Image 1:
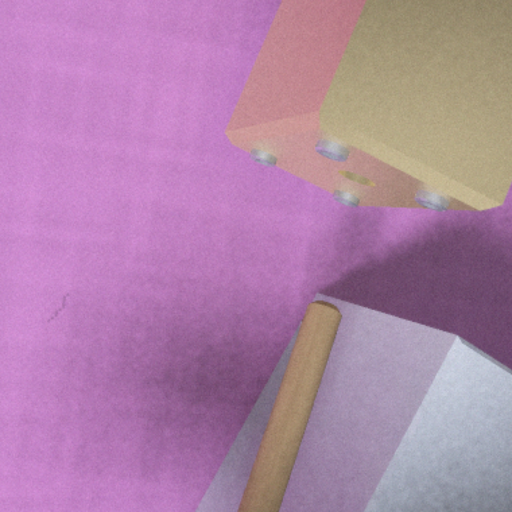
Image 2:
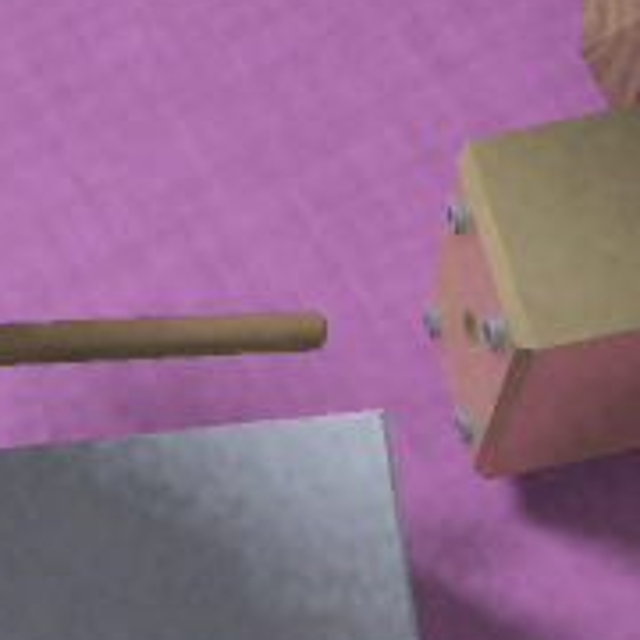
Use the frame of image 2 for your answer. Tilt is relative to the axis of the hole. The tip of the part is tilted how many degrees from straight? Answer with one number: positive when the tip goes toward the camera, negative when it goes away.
-12°

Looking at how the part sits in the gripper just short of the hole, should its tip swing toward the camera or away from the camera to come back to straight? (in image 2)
Its tip should swing 12° toward the camera.

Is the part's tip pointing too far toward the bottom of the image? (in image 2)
Yes

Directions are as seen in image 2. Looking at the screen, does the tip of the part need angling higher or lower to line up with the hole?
Higher

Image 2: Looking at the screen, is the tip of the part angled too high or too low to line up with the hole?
Too low

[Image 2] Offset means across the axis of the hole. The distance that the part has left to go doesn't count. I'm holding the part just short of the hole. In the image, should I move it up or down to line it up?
down

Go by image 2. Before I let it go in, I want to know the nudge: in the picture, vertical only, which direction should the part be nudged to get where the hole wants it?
Down

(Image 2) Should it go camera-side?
No.
